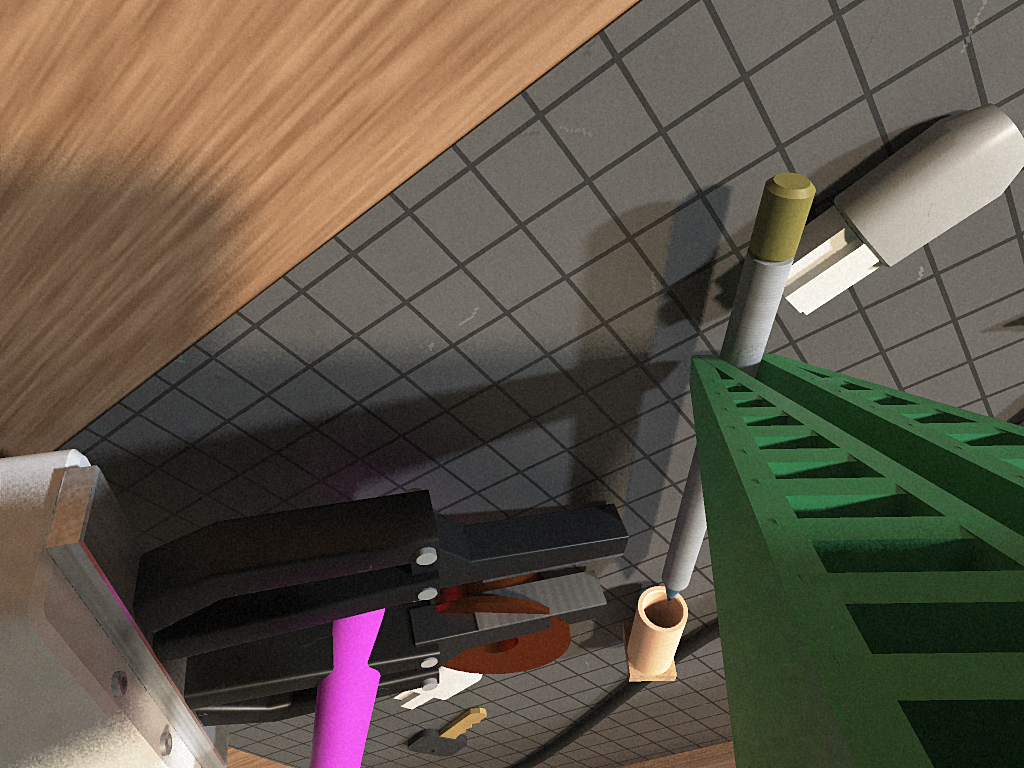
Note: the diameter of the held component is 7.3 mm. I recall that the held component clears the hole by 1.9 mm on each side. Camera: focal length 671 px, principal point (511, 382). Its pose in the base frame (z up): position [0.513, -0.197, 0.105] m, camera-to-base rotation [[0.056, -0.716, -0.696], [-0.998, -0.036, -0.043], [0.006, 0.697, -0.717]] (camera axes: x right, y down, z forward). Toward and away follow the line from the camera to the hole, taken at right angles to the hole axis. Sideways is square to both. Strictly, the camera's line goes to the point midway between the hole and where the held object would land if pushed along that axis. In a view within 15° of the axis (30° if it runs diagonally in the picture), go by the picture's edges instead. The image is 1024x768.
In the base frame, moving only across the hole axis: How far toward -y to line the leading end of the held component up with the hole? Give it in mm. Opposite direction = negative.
-0.3

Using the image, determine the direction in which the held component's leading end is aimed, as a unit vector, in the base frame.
[-1.00, -0.07, 0.00]
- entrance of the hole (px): (662, 608)
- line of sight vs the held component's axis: 30°
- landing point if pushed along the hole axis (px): (664, 613)

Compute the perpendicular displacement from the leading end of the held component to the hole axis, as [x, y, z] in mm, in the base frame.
[0.0, 0.3, -1.6]

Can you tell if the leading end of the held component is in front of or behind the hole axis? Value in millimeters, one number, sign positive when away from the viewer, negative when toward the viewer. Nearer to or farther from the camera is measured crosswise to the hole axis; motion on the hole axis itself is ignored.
-1.3
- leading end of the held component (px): (669, 600)
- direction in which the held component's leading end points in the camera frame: [0.02, 0.72, 0.70]
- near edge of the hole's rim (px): (657, 625)
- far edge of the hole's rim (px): (667, 592)
